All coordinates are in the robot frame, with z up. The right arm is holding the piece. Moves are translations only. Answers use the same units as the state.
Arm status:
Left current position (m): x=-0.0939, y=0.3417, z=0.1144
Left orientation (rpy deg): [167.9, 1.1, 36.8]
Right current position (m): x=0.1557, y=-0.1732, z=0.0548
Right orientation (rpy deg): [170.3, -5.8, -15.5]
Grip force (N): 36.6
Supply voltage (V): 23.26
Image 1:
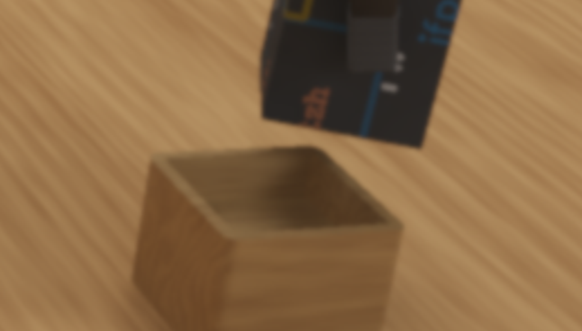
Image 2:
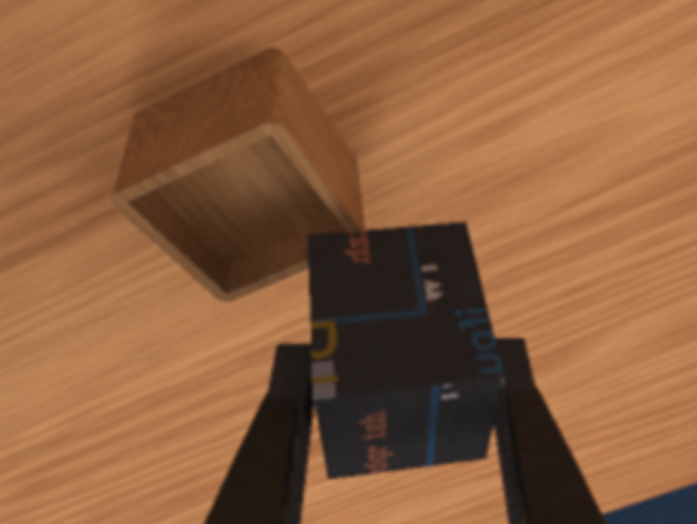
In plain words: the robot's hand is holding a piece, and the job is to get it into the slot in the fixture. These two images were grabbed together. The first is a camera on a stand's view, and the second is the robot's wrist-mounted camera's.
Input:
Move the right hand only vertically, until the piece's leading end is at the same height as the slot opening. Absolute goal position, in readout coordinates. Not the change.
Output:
x=0.1557, y=-0.1732, z=0.0469

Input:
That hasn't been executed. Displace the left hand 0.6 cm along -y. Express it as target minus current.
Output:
x=0.0000, y=-0.0060, z=0.0000

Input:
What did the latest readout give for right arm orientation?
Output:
[170.3, -5.8, -15.5]
